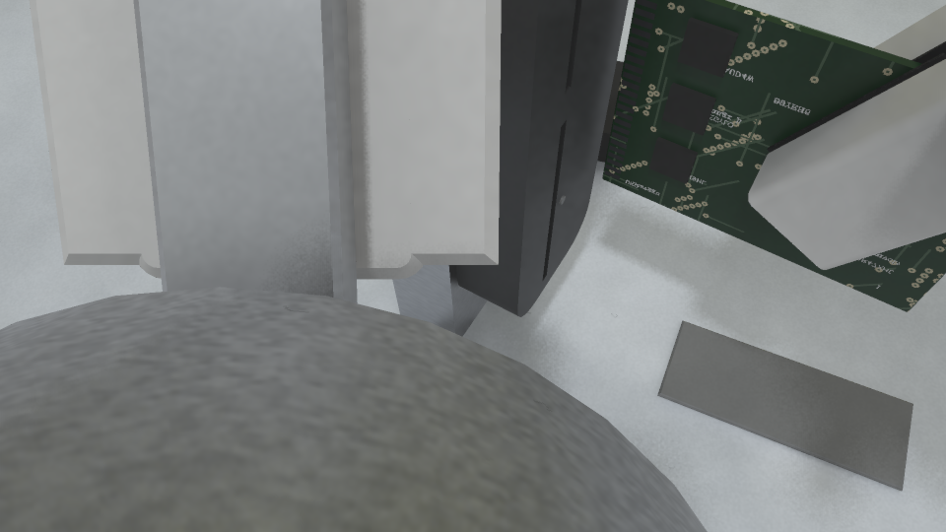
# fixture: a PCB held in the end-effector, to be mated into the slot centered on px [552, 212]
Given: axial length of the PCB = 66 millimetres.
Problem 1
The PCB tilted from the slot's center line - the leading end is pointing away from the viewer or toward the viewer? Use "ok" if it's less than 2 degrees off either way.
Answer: ok

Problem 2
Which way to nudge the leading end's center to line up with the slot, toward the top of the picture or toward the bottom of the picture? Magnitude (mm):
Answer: 27 mm down

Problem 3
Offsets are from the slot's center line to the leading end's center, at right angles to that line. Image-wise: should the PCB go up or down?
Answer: Down

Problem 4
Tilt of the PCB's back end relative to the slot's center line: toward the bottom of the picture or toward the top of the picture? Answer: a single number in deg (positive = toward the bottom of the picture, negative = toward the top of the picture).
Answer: 0

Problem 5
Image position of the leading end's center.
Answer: (619,91)

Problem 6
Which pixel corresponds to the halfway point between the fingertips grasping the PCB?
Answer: (808,179)

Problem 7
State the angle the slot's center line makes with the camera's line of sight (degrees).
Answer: 77

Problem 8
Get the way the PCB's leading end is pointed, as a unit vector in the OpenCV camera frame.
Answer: [-0.84, -0.44, 0.33]

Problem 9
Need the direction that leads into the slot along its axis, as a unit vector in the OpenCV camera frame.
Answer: [-0.85, -0.43, 0.31]

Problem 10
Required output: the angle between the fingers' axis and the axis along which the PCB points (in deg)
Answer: 60

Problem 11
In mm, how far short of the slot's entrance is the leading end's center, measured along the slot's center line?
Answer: 2 mm

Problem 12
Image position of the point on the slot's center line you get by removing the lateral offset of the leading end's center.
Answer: (563,217)
